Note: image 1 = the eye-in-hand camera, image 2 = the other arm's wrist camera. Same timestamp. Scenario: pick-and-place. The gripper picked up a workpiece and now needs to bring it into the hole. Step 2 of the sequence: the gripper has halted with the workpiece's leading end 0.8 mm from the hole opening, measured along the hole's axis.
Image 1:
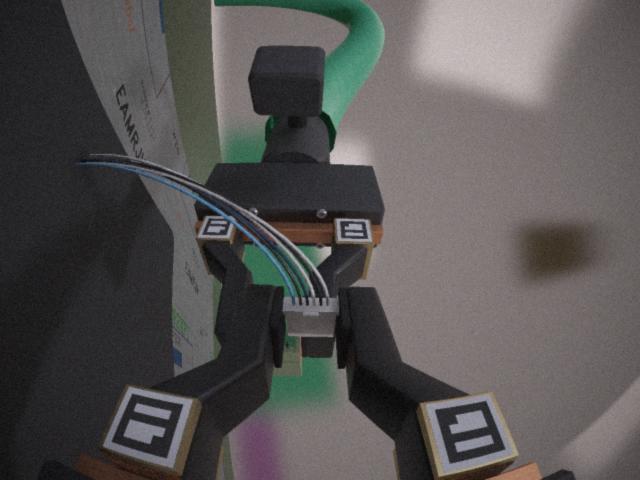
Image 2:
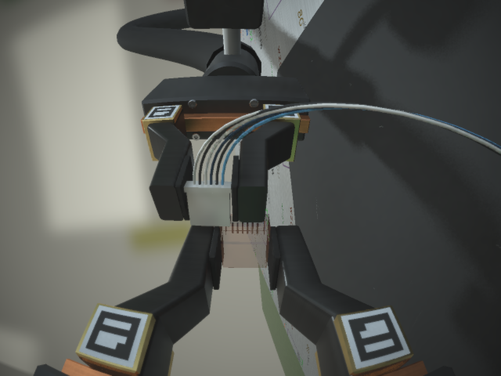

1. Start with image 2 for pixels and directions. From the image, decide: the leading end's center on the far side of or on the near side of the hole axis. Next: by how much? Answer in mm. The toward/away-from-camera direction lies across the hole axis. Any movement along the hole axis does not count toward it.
2.3 mm to the near side
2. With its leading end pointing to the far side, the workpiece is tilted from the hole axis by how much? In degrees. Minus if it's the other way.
0
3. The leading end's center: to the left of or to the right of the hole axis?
left
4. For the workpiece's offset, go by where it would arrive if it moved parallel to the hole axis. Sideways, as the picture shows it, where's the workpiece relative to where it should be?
Too far left
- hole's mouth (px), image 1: (271, 339)
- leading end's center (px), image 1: (310, 331)
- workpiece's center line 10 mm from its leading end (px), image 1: (310, 315)
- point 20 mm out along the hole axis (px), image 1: (265, 307)
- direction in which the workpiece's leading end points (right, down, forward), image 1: [-0.03, 0.72, 0.69]
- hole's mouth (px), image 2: (245, 220)
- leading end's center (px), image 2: (210, 223)
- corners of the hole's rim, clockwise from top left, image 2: (226, 216), (264, 216), (265, 223), (225, 223)
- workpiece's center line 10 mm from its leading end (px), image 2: (209, 200)
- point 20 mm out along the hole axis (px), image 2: (245, 173)
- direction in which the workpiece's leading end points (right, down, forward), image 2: [-0.03, 0.89, 0.45]
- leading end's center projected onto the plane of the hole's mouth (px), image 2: (211, 224)
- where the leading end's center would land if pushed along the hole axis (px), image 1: (310, 332)
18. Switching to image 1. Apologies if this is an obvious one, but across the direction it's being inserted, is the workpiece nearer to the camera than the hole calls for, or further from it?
further
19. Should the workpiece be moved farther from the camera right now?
No
